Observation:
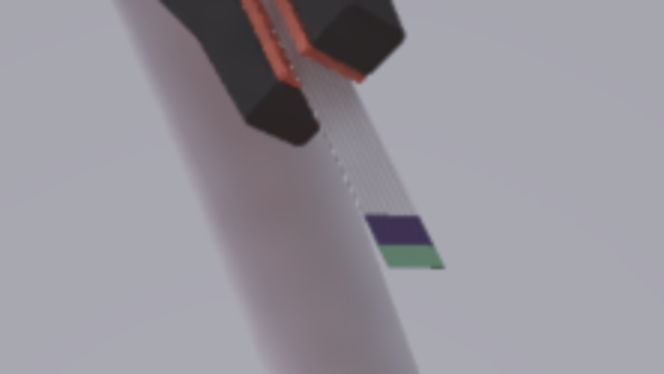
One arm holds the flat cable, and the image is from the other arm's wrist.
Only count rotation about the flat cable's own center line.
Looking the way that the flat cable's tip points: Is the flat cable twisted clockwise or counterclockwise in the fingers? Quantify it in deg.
Clockwise, 18°

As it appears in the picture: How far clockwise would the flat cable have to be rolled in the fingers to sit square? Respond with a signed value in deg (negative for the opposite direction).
18
